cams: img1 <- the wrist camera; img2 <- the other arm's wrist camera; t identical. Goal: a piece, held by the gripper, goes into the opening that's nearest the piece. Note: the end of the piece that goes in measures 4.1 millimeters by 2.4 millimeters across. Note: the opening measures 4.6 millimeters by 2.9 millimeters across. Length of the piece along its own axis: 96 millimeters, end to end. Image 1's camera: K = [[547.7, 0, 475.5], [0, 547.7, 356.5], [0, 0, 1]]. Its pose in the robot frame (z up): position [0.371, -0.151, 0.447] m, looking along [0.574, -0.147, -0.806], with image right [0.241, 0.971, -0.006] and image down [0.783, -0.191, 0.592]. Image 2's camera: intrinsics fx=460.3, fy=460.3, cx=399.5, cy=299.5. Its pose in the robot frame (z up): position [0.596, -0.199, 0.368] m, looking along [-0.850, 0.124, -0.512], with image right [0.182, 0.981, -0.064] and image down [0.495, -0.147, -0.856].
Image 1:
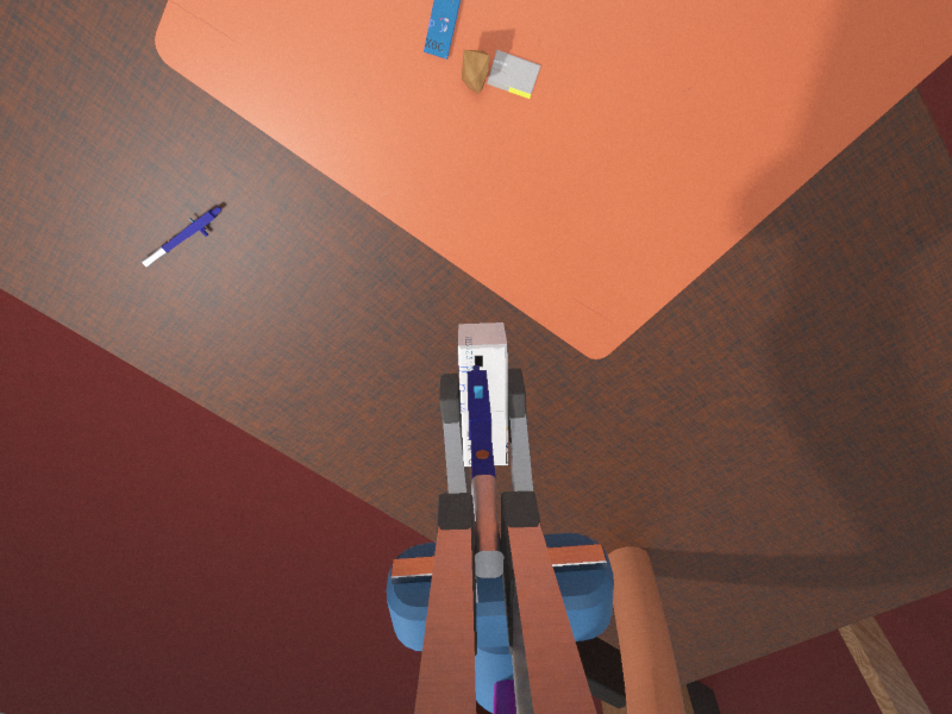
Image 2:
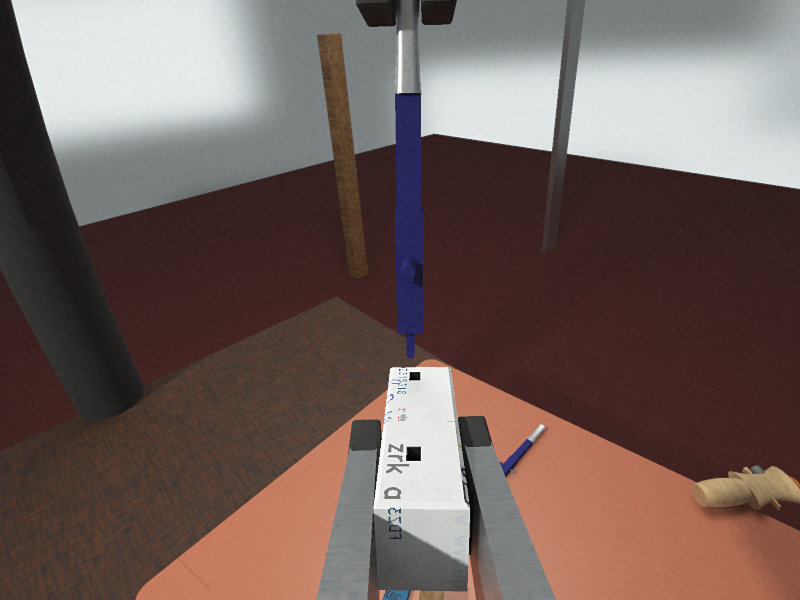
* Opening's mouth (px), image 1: (478, 361)
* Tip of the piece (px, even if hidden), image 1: (476, 368)
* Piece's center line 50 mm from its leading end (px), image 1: (481, 443)
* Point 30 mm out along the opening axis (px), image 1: (480, 400)
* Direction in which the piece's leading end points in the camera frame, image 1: [-0.03, -0.42, 0.91]
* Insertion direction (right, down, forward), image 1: [-0.02, -0.43, 0.90]
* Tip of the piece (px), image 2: (410, 356)
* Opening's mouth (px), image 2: (414, 376)
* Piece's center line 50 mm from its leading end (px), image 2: (409, 179)
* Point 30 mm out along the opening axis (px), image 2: (413, 278)
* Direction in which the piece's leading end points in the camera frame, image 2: [0.02, 0.94, 0.34]
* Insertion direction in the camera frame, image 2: [0.03, 0.94, 0.34]
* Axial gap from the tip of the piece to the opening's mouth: 6.3 mm
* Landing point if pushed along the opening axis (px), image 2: (411, 375)
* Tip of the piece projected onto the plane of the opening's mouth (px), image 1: (475, 360)

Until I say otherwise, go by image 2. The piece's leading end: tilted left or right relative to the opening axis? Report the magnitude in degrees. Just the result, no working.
Left, 1 deg

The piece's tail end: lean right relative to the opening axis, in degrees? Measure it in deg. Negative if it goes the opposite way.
1

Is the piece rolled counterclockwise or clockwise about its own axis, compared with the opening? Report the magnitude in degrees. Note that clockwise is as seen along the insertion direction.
Hard to tell from this view: probably between 20 deg clockwise and 9 deg counterclockwise. I'd look again from closer, or from another side.

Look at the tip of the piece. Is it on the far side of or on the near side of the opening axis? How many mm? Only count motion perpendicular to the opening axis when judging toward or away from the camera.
Far side, 0.2 mm

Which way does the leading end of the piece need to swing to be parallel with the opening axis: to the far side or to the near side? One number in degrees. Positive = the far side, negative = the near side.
0

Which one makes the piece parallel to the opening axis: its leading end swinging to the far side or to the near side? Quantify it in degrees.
0 deg

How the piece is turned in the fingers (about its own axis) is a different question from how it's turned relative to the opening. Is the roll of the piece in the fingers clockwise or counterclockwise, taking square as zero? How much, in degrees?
Unclear from this view: somewhere between 6 deg clockwise and 24 deg counterclockwise. A closer look or another angle would help.

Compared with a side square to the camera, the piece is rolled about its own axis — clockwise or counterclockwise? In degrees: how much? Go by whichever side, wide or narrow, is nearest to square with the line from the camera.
Can't tell exactly from this view: somewhere between 15 deg clockwise and 19 deg counterclockwise. A closer look or another angle would help.

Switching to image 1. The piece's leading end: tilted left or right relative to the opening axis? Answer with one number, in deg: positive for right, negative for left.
-1
